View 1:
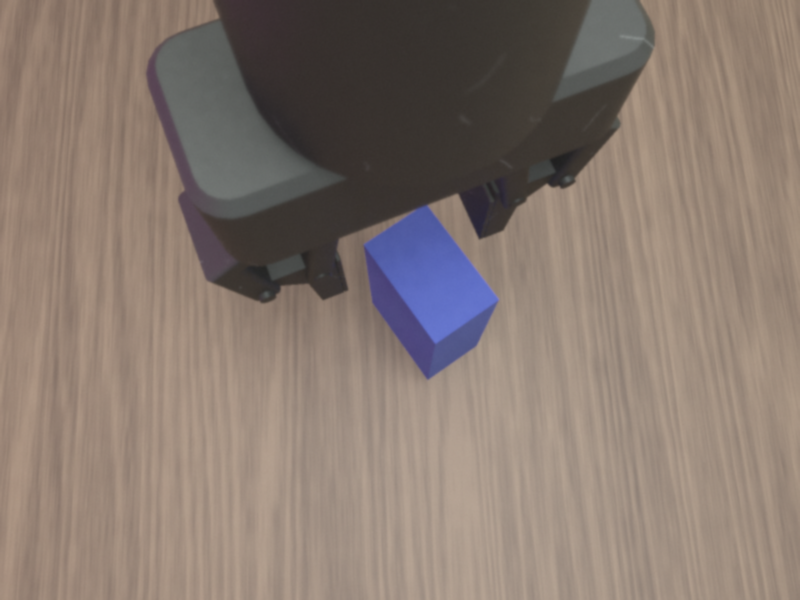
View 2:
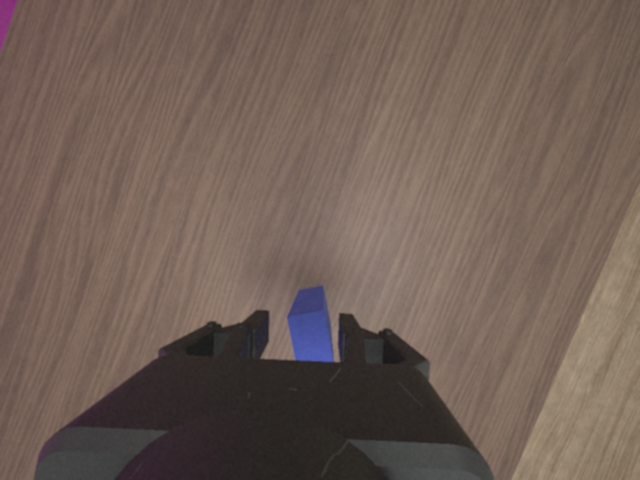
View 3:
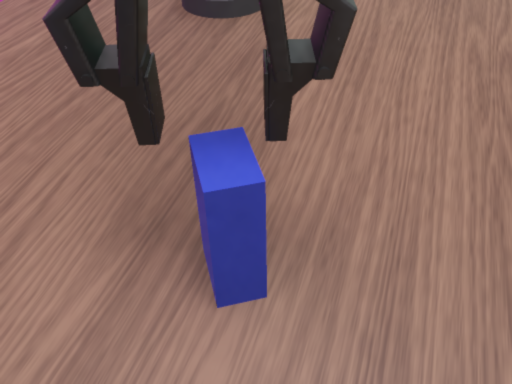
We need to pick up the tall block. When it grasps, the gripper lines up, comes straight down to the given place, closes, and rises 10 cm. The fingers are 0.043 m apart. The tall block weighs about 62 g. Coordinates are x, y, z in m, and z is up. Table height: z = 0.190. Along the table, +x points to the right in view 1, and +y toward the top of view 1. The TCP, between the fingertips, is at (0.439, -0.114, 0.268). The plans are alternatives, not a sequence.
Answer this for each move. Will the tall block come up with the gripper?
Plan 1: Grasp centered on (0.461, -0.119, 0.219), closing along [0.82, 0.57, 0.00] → No
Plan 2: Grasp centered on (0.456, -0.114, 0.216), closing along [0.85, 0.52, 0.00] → No
